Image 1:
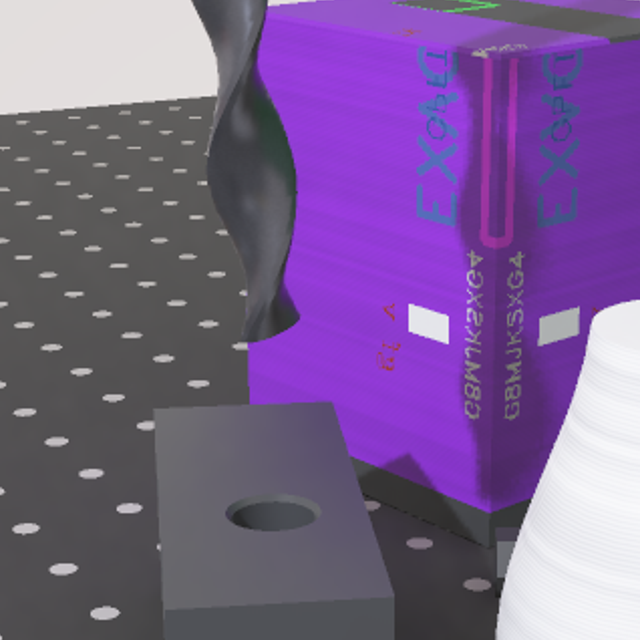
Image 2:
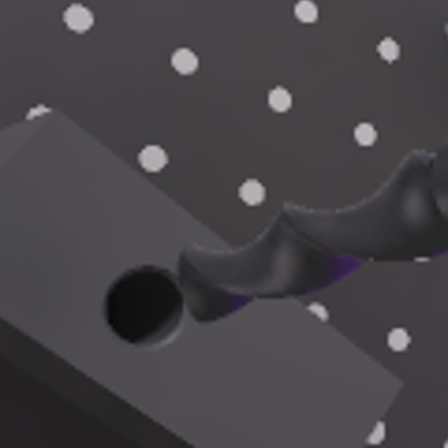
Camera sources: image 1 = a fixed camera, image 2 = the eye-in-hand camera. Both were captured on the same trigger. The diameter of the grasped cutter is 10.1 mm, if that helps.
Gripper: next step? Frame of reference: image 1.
Tilt the grasped cutter's rear end 6° right and 4° away from the camera, pivoting on its leading end. Shift the grasped cutter 4.4 mm away from the camera. Then push it straight in.
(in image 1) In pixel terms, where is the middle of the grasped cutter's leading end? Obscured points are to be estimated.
(270, 327)
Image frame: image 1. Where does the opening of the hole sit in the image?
(273, 512)
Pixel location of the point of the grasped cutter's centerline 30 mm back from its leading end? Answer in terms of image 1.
(238, 74)
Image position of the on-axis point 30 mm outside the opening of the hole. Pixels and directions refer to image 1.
(268, 278)
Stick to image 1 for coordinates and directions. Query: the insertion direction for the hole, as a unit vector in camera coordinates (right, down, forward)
[-0.01, 0.93, 0.37]
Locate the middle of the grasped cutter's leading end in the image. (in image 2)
(197, 283)
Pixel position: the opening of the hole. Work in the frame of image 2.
(147, 308)
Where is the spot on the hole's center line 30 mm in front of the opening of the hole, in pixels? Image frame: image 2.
(241, 305)
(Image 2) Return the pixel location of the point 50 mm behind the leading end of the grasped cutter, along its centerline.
(419, 205)
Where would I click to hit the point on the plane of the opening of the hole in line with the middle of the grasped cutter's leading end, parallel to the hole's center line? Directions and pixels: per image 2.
(122, 288)
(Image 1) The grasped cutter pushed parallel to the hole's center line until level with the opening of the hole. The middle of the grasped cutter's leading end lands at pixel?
(275, 526)
